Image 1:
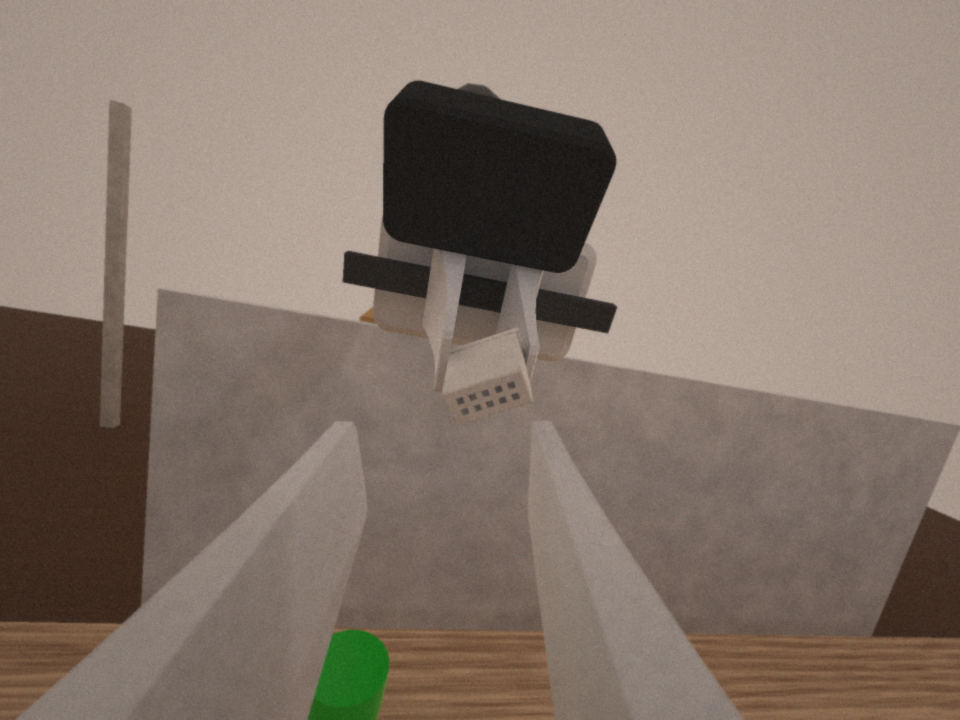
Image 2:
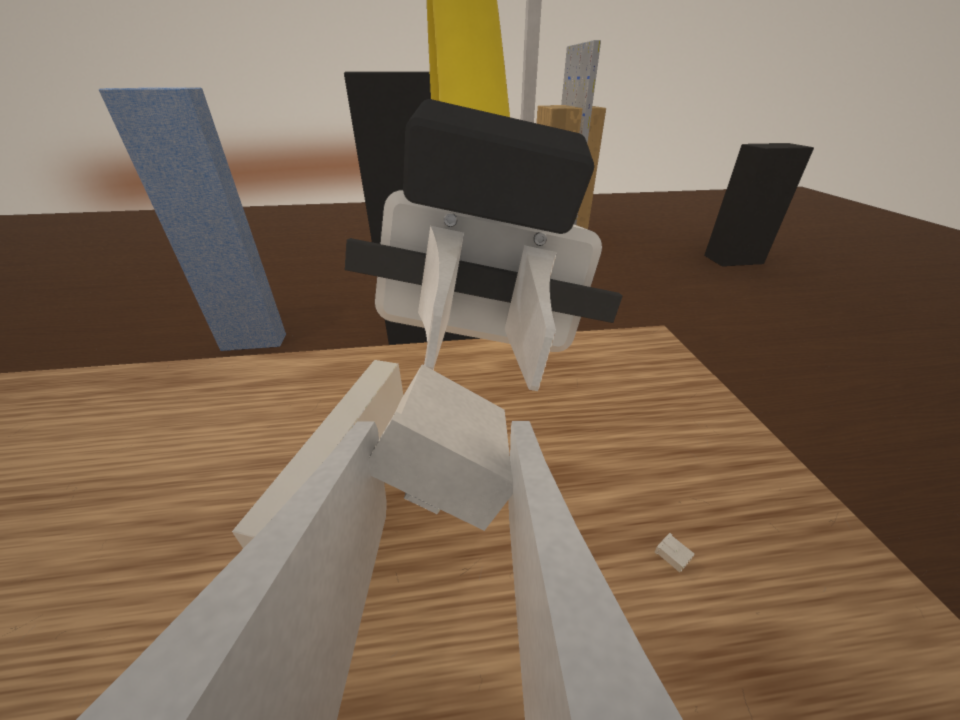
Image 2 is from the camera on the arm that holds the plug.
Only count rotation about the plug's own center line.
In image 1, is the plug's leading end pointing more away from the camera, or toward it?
Toward
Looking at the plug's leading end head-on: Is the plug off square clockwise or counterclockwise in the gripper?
Counterclockwise
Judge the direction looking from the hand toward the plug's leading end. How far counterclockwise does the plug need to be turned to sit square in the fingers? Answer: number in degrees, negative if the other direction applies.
31
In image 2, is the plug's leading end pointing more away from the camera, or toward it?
Away
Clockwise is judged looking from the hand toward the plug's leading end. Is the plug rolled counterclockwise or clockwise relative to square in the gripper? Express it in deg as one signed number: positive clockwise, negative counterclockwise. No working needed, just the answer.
31
